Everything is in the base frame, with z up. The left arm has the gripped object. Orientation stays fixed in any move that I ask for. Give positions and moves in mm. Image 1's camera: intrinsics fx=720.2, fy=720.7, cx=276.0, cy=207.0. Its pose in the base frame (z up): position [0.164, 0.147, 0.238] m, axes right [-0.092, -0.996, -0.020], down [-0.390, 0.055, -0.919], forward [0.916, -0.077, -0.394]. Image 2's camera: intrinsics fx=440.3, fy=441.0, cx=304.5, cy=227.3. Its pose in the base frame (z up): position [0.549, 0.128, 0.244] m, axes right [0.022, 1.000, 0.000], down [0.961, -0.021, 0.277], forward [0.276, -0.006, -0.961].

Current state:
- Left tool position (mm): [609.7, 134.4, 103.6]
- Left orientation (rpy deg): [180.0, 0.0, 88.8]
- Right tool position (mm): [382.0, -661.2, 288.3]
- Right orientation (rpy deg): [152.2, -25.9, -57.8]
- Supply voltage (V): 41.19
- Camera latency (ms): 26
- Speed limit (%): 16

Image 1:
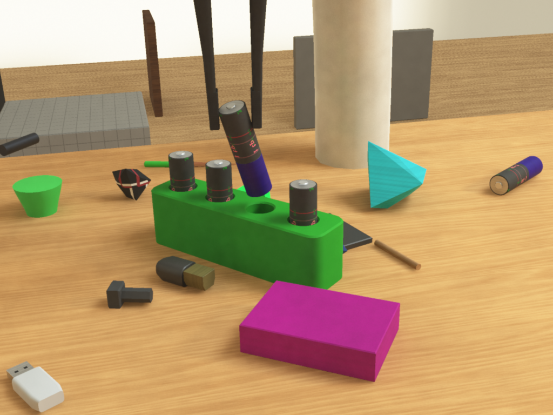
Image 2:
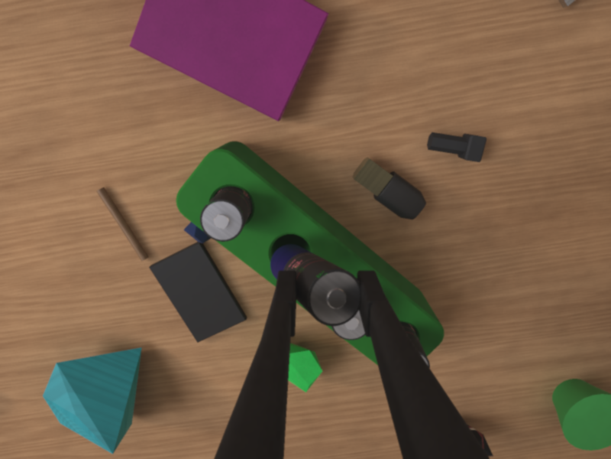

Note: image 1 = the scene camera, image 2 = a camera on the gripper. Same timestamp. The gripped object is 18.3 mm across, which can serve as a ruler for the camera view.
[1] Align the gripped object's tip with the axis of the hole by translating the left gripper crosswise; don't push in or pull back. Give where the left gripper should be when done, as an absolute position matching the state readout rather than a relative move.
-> [609.4, 134.3, 103.6]
